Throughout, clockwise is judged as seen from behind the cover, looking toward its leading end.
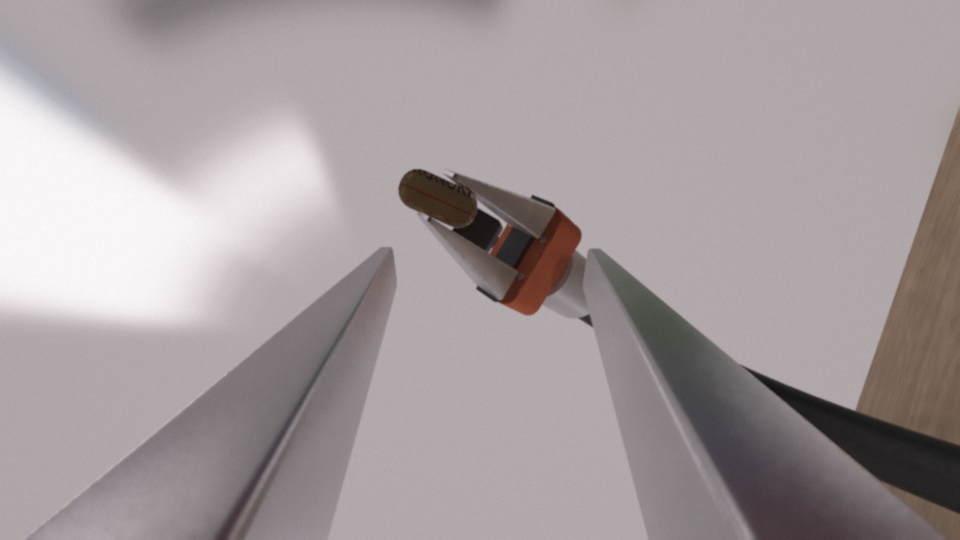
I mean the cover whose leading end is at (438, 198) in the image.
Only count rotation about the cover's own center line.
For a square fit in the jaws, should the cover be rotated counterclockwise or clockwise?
Counterclockwise

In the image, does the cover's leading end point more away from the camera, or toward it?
Toward
